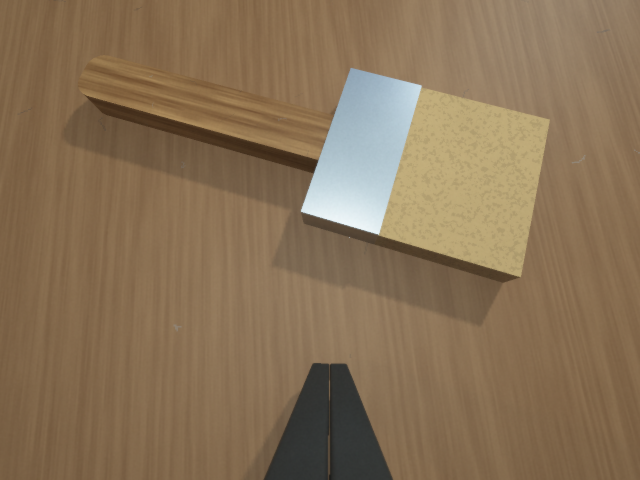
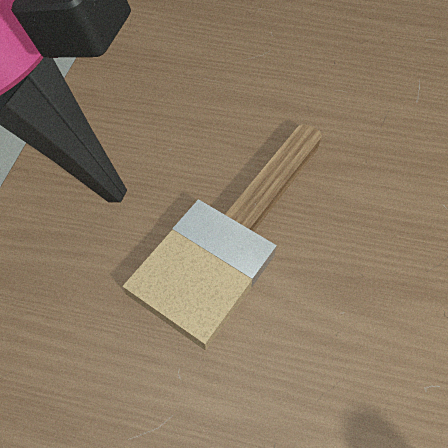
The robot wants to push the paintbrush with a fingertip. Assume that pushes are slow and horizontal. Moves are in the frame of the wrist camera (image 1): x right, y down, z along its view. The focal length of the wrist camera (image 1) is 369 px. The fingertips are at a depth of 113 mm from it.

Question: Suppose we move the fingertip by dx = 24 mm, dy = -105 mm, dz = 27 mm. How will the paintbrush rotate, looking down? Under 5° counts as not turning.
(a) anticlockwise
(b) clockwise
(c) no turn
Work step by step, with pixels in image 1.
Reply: The push goes from [329, 376] to [392, 74].
In image 1, it goes mostly up.
The center of mass is at [345, 150].
The push's line passes right of the center of mass.
Pushing up, right of the center of mass, turns it counterclockwise.
Answer: a
